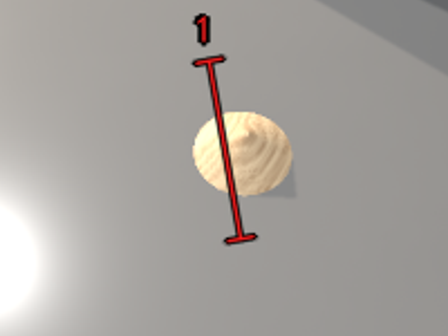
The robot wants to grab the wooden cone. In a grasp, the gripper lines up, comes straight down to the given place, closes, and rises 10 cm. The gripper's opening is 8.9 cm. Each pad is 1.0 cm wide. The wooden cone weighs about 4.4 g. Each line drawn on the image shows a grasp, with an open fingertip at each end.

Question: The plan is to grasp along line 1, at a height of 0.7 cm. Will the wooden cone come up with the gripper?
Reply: No.
